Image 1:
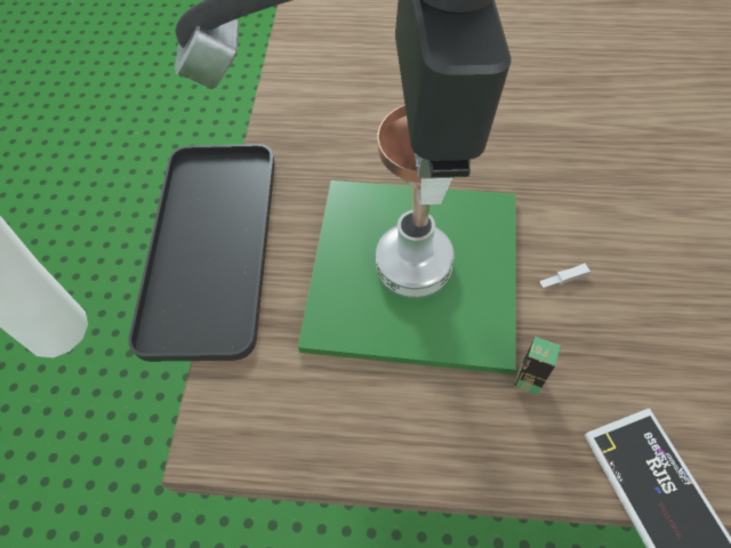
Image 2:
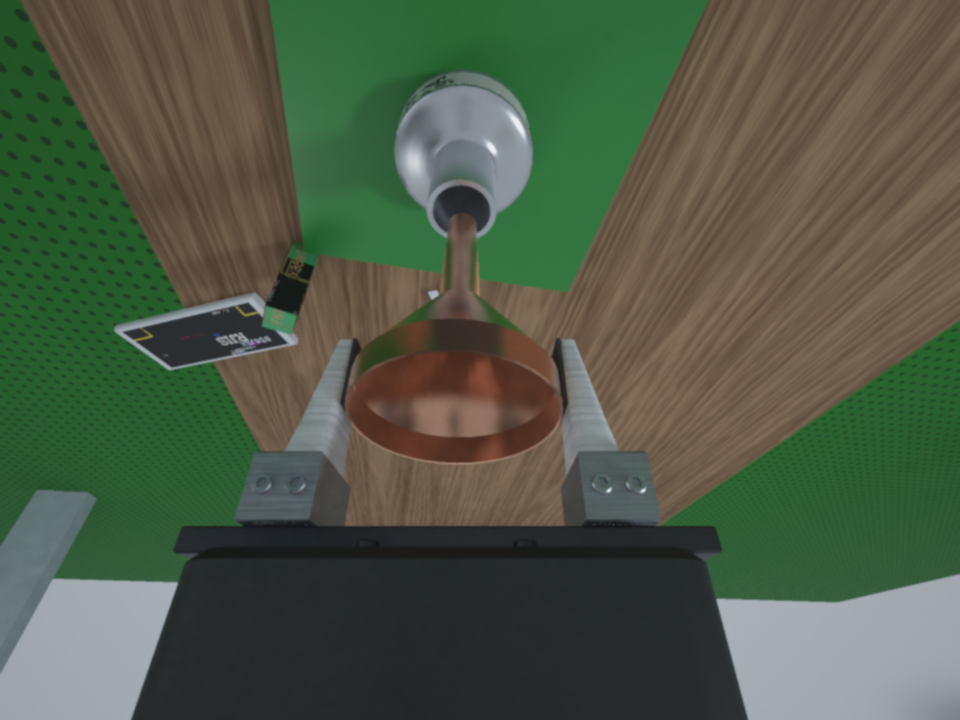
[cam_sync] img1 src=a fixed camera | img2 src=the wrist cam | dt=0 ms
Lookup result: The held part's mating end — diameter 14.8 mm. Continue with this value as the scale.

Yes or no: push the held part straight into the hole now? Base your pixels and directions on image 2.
Yes. It's lined up and straight, so push it straight in.
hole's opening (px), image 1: (416, 224)
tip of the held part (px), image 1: (420, 220)
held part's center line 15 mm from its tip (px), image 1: (421, 209)
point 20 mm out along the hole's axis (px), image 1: (417, 209)
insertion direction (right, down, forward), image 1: [0.04, 0.51, 0.86]
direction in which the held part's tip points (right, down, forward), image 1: [0.04, 0.51, 0.86]
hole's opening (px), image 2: (461, 212)
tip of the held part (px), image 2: (462, 225)
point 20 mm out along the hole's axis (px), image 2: (460, 241)
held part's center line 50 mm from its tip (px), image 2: (459, 309)
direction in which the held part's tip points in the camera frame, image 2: [0.00, -0.79, 0.62]
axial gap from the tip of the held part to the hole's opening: 4.6 mm
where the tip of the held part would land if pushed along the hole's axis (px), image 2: (462, 218)
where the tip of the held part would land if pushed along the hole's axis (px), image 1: (420, 224)
